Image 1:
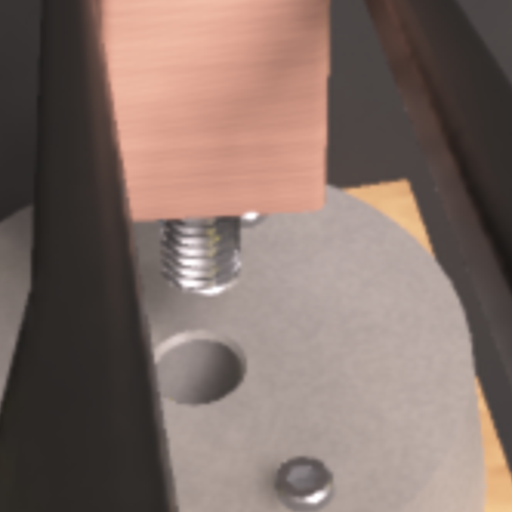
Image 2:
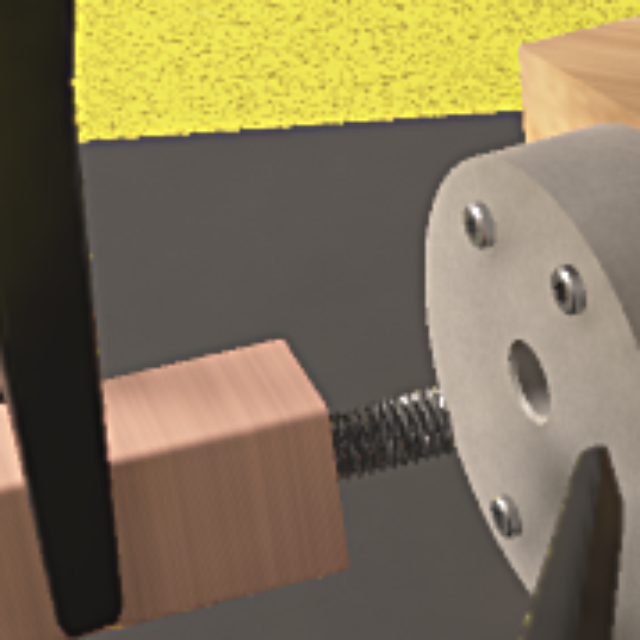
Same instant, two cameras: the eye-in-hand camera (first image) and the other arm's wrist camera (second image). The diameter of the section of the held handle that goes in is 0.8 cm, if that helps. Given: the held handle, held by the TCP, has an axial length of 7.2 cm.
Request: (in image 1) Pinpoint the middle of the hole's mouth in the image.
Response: (196, 366)
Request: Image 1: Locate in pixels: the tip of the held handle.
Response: (200, 269)
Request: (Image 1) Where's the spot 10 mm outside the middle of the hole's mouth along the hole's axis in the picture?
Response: (181, 290)
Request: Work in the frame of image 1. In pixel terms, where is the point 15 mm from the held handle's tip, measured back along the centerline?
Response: (199, 146)
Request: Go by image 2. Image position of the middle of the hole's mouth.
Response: (529, 381)
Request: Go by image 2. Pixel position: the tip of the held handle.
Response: (444, 420)
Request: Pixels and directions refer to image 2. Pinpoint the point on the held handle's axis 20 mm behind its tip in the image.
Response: (269, 463)
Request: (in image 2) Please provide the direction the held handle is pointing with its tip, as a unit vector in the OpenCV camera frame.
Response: [0.91, -0.21, 0.36]
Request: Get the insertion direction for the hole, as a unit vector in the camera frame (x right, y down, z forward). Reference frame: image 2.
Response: [0.84, -0.26, 0.48]
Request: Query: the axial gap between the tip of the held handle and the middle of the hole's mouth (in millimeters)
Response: 9.8
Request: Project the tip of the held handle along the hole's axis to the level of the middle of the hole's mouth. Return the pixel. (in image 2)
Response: (522, 395)
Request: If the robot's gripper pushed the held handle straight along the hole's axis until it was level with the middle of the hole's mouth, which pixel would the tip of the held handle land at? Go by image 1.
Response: (214, 343)
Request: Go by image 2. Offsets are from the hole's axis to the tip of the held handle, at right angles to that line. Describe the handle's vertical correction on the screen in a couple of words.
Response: Move it up
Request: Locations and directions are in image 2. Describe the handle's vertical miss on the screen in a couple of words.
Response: Too far down
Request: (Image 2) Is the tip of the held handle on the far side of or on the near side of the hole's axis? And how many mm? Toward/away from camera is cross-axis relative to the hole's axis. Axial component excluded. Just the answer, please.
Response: 3.3 mm to the far side
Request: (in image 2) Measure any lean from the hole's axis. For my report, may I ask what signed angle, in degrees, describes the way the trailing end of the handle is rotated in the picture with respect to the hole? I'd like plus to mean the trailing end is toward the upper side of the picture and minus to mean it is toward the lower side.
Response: +4°
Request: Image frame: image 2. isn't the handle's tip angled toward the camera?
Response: yes
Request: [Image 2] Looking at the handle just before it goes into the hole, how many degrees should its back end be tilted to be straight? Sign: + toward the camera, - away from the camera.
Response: +7°
